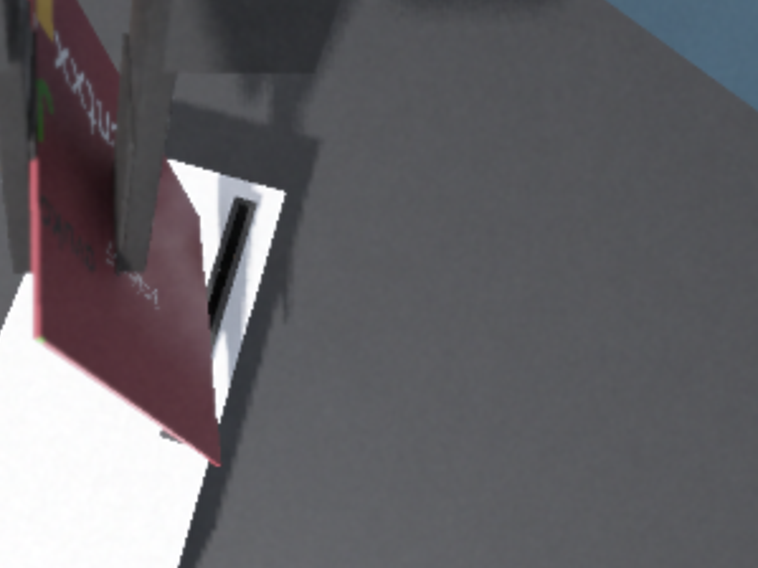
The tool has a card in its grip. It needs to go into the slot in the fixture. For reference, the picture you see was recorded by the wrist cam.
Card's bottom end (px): [208, 335]
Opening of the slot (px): [212, 307]
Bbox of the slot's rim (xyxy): [170, 202, 249, 427]
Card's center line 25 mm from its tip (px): [176, 294]
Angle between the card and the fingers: 24.0°
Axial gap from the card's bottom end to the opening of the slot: 0.52 cm
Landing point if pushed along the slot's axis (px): [204, 345]
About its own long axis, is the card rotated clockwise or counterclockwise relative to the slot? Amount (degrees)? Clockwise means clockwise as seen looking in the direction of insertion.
19.8° counterclockwise
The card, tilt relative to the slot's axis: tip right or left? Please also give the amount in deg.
18.0° right
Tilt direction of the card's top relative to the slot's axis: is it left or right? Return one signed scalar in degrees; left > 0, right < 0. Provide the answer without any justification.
18.0
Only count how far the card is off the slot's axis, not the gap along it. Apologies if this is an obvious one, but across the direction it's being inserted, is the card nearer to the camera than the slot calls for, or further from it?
nearer
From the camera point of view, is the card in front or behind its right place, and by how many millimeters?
In front, 9.0 mm
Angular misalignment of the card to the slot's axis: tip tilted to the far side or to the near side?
Far side
